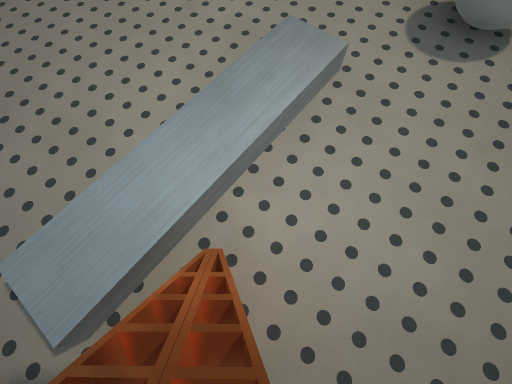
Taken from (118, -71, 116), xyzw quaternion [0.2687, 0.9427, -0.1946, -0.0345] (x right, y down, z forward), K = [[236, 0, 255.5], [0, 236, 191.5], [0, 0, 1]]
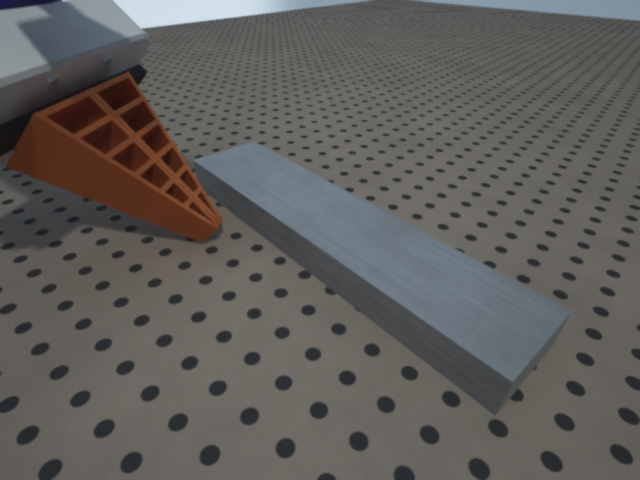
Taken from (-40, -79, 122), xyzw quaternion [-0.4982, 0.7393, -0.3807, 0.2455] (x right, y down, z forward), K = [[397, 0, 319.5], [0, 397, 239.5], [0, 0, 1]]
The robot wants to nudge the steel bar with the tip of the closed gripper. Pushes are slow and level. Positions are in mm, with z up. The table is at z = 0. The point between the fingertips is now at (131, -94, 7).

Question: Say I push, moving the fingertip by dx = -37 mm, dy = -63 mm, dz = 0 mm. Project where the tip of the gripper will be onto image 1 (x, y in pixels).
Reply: (220, 128)

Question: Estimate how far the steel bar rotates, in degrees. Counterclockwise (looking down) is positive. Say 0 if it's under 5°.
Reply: 0

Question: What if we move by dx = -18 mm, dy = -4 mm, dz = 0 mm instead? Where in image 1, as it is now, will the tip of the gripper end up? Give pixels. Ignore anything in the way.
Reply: (246, 232)

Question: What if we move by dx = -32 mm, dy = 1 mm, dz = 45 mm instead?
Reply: (280, 188)

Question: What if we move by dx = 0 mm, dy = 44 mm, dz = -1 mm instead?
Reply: (267, 362)
